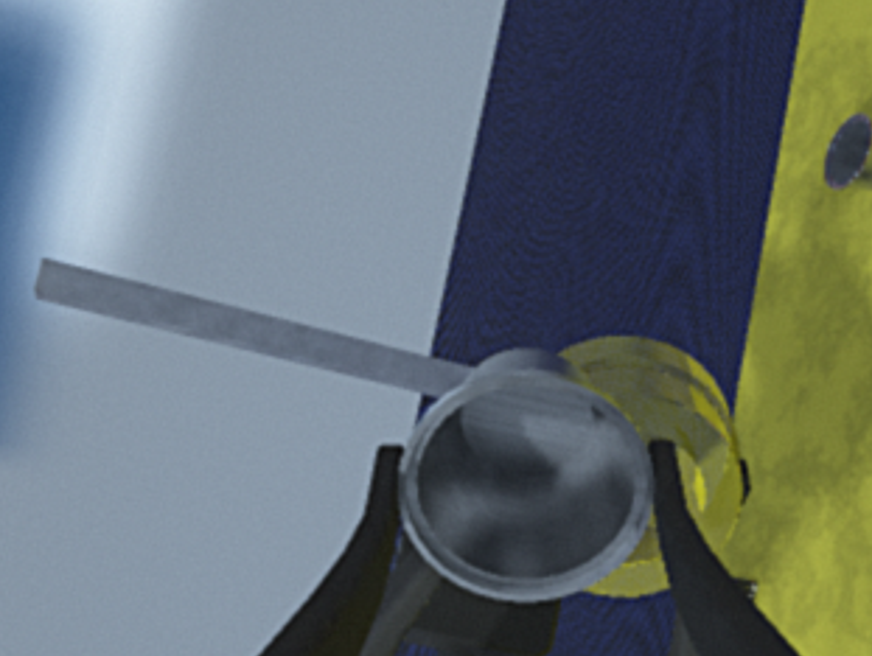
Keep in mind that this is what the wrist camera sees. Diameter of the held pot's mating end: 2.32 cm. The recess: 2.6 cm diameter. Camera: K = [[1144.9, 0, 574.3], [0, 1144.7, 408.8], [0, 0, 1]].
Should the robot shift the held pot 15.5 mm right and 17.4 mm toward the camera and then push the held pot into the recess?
Not yet. That move goes the wrong way. Shift the held pot 15.5 mm right and 17.4 mm away from the camera. Then guide it straight in.
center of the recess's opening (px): (628, 499)
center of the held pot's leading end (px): (527, 415)
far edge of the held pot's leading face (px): (533, 477)
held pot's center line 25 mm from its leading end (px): (526, 488)
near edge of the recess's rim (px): (623, 431)
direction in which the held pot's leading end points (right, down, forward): [-0.04, -0.41, 0.91]
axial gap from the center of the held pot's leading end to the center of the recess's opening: 0.2 mm
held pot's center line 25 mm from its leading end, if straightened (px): (526, 488)
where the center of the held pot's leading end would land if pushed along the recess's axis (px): (527, 414)
